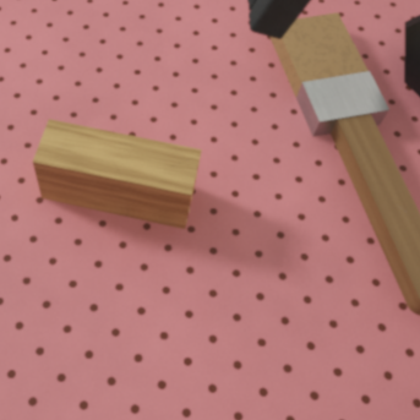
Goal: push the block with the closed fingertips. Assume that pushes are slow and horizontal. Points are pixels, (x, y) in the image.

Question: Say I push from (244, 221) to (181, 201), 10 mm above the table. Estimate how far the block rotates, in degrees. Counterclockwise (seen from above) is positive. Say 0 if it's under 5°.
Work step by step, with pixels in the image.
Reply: In the image, it goes mostly left.
The center of mass is at (118, 175). Projected to the push's height, it's at (118, 182).
The push's line passes through the center of mass.
Pushing left, through the center of mass, slides it with almost no turn.
Answer: 0
